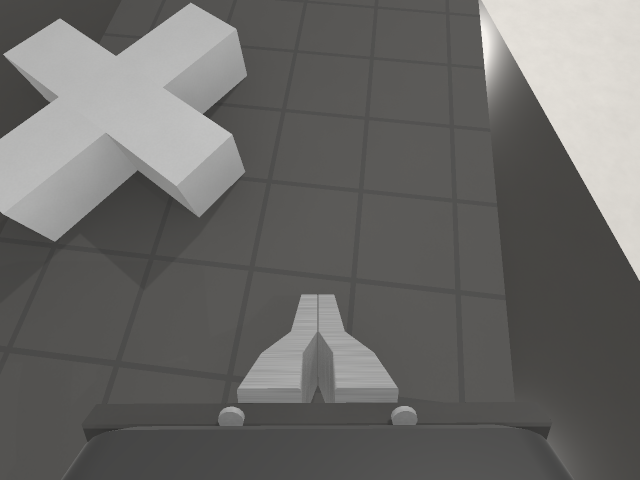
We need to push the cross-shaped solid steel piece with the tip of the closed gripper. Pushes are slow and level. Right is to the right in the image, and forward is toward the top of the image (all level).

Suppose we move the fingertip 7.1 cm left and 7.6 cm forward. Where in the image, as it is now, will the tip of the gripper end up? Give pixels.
[151, 138]

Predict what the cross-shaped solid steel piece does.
It slides along with almost no turn.
